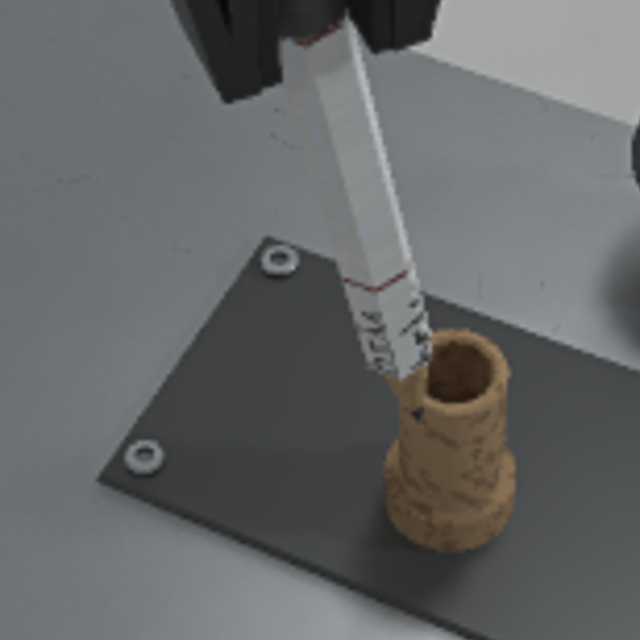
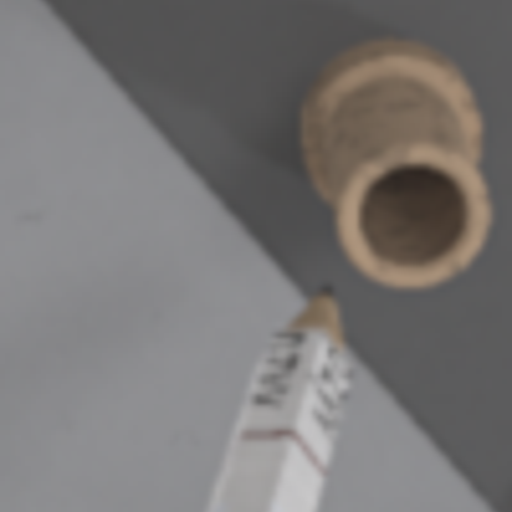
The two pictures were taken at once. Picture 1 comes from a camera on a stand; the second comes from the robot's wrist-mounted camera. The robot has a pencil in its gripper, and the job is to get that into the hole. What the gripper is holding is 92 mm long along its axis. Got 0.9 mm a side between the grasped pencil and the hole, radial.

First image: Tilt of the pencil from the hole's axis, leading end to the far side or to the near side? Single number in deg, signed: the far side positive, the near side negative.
7

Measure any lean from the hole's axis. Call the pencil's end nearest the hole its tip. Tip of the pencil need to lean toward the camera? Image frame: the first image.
Yes

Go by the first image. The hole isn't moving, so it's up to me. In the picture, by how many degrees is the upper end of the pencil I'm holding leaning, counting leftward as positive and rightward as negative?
8°

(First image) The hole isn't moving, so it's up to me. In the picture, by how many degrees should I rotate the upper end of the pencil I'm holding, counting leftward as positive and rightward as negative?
-8°

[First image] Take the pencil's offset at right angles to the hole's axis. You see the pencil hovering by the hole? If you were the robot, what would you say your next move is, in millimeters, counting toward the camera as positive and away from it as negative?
-9.7 mm

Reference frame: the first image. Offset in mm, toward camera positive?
9.7 mm

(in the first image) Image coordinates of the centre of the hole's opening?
(453, 369)

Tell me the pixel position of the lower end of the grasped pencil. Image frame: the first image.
(418, 418)

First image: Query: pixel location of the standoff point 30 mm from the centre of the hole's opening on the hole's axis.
(458, 220)

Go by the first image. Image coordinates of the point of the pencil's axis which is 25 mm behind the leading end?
(390, 318)

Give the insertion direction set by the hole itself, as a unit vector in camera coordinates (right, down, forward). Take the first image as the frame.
[0.07, 0.63, 0.78]

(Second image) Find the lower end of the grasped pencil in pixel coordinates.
(328, 289)

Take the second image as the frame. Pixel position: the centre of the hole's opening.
(413, 217)

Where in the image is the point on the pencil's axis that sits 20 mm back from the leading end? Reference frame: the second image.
(300, 379)

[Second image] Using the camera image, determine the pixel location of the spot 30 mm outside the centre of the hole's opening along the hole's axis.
(445, 336)

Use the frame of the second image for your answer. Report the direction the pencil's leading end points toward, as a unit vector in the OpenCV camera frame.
[0.20, -0.48, 0.85]

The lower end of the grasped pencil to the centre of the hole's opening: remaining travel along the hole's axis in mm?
1.7 mm

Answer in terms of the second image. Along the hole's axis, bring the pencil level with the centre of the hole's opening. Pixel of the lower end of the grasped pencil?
(327, 282)

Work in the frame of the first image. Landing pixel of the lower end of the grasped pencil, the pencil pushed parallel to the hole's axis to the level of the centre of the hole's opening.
(418, 426)
